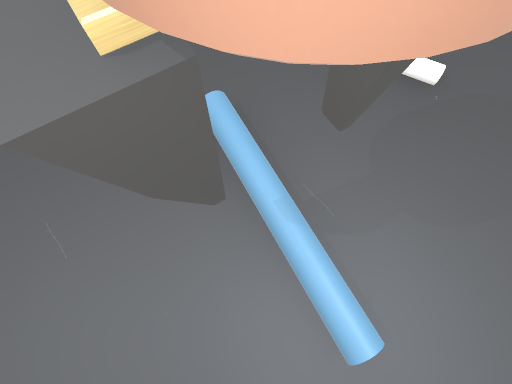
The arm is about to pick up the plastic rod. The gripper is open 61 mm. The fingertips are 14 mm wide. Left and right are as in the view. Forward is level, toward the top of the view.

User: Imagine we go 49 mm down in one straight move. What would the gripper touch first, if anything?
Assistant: Nothing
